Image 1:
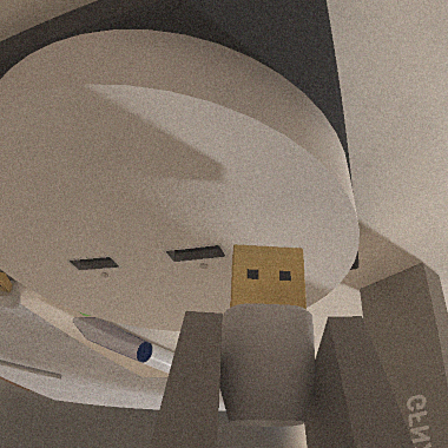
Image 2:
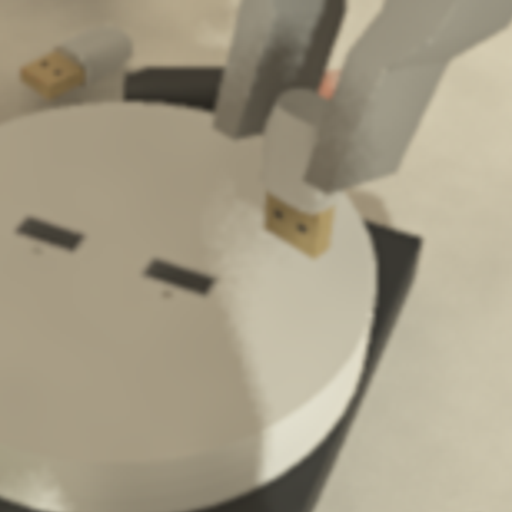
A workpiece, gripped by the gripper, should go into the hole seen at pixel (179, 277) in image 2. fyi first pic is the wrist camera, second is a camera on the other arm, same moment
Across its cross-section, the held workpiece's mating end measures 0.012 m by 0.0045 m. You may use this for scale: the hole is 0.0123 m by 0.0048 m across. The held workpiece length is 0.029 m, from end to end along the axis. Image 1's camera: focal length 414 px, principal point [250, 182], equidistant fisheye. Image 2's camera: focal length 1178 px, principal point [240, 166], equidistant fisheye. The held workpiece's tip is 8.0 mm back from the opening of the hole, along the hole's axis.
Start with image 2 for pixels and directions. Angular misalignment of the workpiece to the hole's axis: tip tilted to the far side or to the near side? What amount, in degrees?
0°
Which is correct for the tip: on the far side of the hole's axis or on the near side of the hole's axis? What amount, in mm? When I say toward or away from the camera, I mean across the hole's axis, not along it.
4 mm to the far side
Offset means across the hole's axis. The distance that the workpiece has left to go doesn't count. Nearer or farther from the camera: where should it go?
nearer
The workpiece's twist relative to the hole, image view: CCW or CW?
CW
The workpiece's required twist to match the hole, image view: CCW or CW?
CCW
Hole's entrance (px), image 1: [195, 253]
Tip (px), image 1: [267, 252]
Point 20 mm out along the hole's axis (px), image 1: [187, 341]
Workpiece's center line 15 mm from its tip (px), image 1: [267, 333]
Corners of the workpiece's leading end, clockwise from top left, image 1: [233, 243], [303, 247], [298, 260], [232, 256]
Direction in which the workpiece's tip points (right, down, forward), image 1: [0.02, -0.76, 0.65]
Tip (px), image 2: [296, 239]
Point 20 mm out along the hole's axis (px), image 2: [181, 193]
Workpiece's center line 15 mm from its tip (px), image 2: [302, 174]
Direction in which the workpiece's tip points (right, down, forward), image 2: [-0.04, 0.77, 0.64]
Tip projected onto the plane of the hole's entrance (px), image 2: [292, 270]
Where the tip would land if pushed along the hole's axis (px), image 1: [266, 215]
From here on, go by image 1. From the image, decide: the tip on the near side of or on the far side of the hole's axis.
Near side
